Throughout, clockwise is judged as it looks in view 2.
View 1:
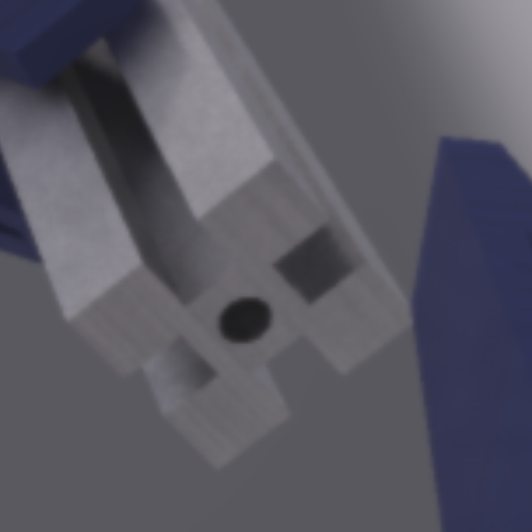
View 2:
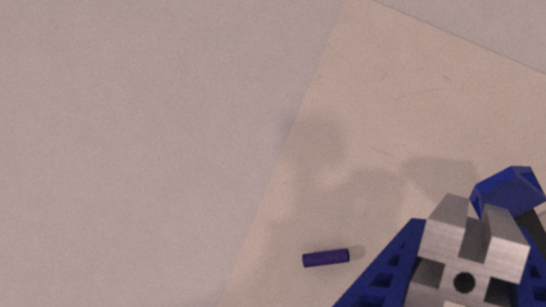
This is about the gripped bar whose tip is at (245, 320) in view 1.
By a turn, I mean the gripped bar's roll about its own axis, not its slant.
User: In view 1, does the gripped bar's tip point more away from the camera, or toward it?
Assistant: toward
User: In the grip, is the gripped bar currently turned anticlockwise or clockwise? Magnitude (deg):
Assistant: clockwise, 11°
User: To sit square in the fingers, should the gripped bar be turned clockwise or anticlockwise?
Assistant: anticlockwise
